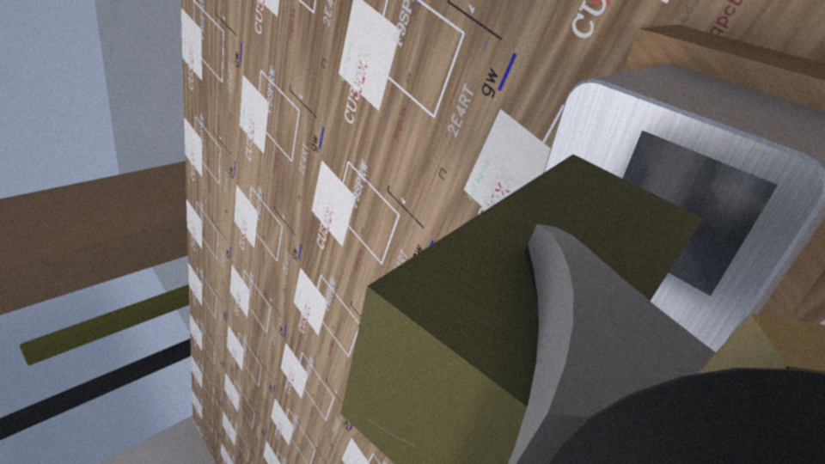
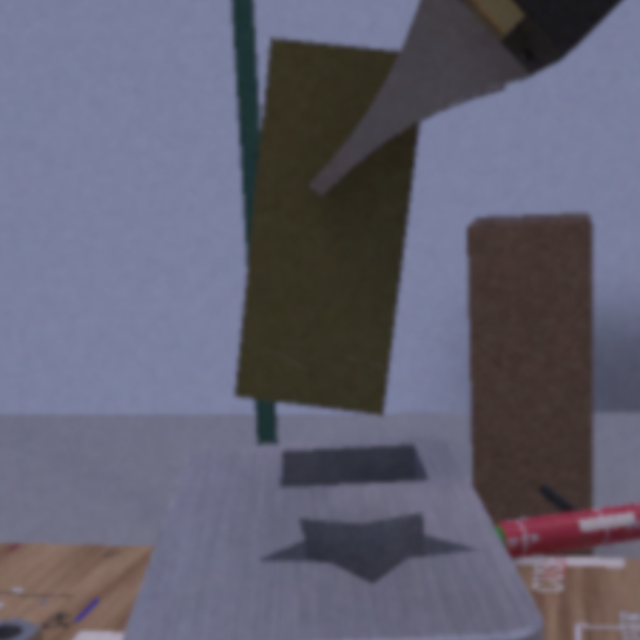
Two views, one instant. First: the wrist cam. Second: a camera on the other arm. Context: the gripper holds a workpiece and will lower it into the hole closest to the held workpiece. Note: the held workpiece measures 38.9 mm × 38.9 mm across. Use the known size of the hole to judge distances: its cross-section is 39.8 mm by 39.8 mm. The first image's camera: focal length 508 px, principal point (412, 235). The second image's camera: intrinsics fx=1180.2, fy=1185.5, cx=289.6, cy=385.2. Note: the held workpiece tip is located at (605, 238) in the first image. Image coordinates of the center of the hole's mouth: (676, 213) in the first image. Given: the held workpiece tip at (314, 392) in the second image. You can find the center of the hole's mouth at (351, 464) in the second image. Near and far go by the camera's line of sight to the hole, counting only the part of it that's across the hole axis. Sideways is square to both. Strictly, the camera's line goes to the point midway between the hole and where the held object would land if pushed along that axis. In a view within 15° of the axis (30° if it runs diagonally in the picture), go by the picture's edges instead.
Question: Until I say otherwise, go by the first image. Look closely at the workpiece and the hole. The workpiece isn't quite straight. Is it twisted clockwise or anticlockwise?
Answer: clockwise
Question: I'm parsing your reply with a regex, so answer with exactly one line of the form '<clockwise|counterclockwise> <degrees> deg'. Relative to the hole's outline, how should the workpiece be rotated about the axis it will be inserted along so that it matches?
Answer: counterclockwise 5 deg
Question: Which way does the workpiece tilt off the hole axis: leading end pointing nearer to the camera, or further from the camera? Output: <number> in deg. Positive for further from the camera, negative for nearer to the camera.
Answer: 5
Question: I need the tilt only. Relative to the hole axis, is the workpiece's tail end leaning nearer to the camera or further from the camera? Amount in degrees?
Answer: Nearer, 5 degrees
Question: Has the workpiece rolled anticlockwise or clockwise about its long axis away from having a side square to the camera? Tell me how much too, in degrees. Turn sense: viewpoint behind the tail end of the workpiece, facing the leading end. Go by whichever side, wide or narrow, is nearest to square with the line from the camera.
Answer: Anticlockwise, 13 degrees
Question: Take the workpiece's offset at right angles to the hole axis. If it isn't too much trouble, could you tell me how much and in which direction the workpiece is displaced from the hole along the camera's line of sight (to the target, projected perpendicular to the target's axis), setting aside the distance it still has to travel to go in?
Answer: 11 mm away from the camera
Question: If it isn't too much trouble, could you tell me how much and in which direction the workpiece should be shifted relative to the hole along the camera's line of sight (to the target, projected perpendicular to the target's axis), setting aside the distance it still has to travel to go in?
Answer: 11 mm toward the camera
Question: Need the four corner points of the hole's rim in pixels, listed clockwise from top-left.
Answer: (642, 130), (778, 184), (710, 296), (599, 234)
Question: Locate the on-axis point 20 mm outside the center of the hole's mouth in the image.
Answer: (647, 231)
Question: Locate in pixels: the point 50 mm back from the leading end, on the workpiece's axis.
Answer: (529, 316)
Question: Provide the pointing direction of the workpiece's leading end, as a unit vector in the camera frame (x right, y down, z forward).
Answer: [0.62, -0.37, 0.69]
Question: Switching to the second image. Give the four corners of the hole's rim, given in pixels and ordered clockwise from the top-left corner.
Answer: (281, 450), (414, 444), (429, 480), (280, 487)
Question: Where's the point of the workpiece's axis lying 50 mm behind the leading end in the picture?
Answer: (334, 208)
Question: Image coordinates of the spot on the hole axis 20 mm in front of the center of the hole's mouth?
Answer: (348, 395)
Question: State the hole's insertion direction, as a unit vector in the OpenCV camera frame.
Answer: [0.05, 0.98, 0.19]
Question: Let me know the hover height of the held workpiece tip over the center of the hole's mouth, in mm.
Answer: 23 mm
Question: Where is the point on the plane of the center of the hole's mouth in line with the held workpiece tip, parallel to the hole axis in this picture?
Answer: (317, 473)
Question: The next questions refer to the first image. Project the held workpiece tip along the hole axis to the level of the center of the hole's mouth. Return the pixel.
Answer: (639, 217)
